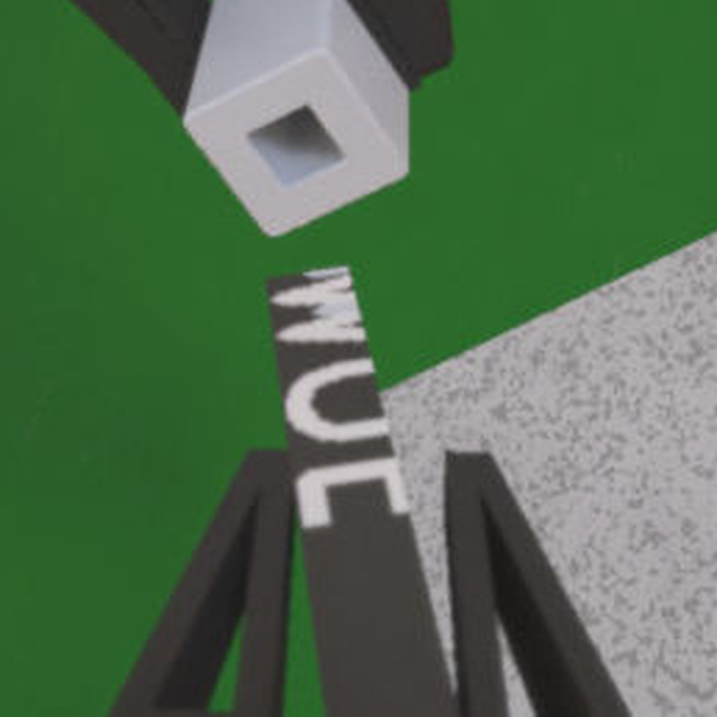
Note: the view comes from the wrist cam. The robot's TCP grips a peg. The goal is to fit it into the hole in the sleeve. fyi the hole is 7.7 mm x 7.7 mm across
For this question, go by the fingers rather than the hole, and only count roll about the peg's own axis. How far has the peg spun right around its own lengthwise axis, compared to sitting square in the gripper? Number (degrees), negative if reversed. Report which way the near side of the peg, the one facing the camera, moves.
-5.5

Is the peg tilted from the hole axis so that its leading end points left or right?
Left

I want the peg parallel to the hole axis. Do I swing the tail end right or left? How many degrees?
Left, 8.1°

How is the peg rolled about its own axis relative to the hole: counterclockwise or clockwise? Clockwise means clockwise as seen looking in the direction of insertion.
Clockwise

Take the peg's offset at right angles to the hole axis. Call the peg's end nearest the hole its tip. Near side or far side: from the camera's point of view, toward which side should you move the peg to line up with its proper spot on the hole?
Far side

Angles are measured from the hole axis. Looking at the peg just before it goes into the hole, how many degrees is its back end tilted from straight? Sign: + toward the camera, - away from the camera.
+9.9°

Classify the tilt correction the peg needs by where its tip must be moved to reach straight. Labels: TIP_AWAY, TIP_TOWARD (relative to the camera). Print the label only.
TIP_TOWARD
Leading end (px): x=310, y=309
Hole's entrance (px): x=295, y=148
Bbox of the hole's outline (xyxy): [244, 105, 346, 189]
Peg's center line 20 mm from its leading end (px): x=338, y=452
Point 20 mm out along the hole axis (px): x=281, y=270
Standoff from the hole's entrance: 27.2 mm
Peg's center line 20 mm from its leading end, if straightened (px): x=295, y=487
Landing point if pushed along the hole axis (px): x=326, y=135
